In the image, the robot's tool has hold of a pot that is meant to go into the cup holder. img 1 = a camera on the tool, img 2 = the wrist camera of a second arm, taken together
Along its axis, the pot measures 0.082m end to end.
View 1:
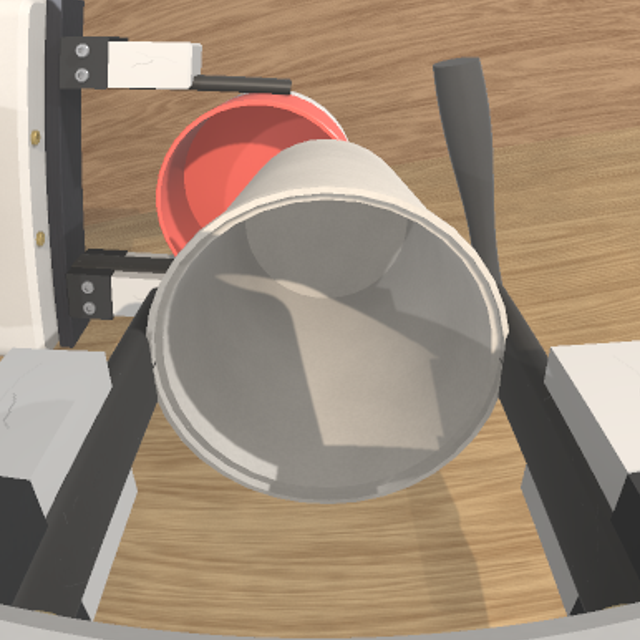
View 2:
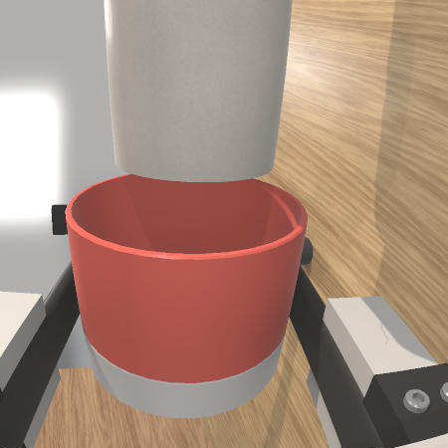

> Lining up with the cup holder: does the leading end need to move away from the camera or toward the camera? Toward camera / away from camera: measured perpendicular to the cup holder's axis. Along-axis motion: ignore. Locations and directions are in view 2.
toward
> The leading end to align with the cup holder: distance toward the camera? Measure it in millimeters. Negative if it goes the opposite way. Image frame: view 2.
+20.9
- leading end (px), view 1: (326, 222)
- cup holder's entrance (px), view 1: (257, 204)
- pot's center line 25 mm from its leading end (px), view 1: (326, 251)
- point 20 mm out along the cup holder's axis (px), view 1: (249, 224)
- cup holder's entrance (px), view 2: (186, 199)
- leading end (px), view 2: (194, 159)
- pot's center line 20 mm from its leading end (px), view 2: (196, 95)
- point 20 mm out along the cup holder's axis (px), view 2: (188, 123)
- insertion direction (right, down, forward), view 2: [-0.02, 0.90, 0.43]
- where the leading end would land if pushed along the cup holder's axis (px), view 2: (193, 177)
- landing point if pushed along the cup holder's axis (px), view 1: (326, 216)
